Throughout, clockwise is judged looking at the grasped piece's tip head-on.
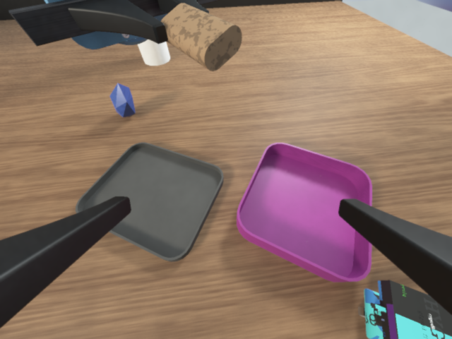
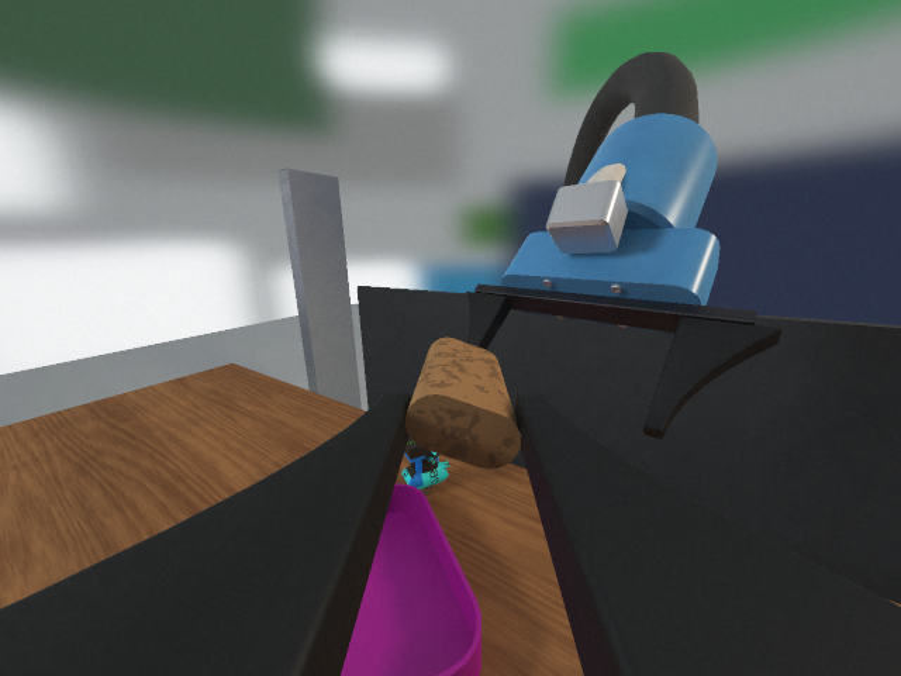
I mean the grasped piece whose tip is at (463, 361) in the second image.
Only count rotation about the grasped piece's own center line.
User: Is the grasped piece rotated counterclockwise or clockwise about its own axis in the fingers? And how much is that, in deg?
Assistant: counterclockwise, 19°

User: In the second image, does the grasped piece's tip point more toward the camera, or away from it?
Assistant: away

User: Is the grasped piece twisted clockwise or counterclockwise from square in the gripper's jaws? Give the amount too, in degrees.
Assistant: counterclockwise, 19°
